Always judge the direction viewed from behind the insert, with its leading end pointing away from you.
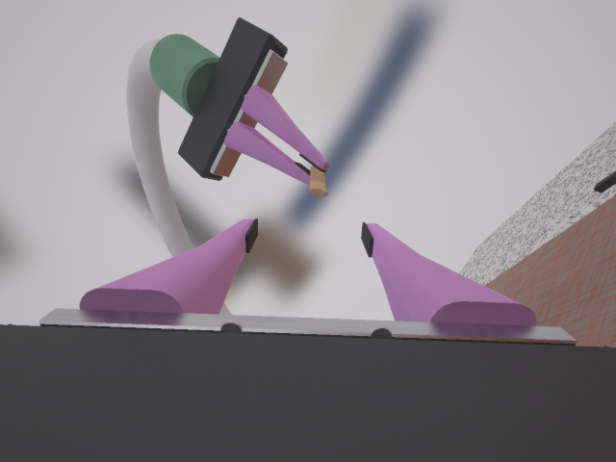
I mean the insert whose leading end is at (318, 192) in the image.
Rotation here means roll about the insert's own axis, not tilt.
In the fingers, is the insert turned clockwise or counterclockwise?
clockwise

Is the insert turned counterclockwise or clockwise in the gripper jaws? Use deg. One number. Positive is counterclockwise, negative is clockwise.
-16
